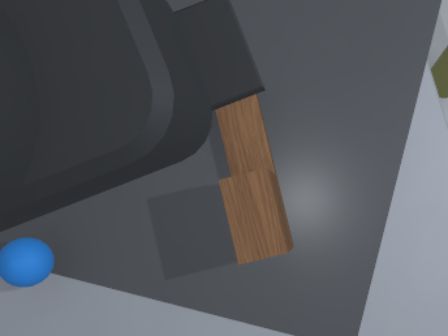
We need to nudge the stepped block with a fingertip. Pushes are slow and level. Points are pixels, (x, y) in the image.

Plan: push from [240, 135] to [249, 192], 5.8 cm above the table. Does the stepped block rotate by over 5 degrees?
No

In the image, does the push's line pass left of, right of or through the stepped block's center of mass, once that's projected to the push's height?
Through it

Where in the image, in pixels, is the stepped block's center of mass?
[256, 198]

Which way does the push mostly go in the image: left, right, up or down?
down
